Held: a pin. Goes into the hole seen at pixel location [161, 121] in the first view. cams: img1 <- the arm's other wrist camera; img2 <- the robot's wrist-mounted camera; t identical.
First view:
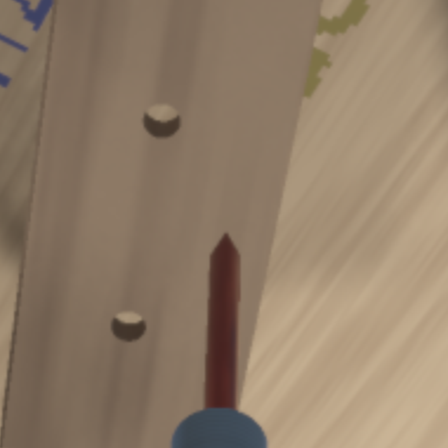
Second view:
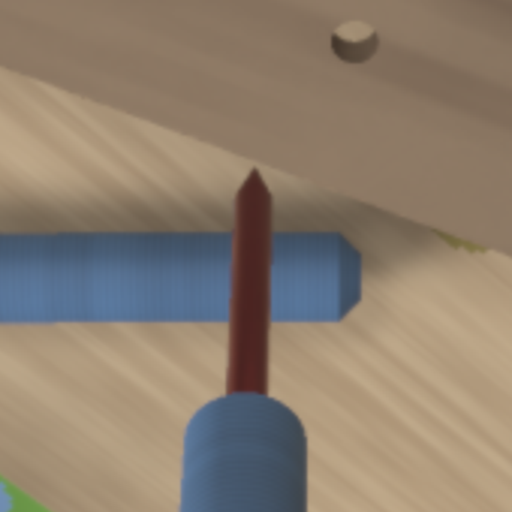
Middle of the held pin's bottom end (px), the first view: (226, 234)
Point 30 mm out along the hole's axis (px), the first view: (147, 300)
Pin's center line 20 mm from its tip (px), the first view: (222, 361)
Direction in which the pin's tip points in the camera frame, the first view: [0.03, -0.62, 0.78]
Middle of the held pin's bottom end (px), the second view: (254, 170)
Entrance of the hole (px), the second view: (355, 42)
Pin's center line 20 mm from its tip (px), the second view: (249, 333)
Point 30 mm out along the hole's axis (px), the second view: (359, 274)
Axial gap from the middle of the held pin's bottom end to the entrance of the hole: 10 mm
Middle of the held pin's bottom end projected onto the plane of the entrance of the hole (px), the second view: (257, 96)
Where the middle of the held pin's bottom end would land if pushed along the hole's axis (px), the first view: (227, 177)
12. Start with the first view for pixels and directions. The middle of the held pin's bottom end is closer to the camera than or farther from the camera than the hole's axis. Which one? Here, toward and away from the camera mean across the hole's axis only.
Farther
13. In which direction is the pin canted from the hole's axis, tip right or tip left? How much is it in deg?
0.0°
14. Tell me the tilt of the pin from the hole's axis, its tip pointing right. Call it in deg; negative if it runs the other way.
0.0
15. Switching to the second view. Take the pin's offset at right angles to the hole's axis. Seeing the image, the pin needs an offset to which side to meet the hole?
The right
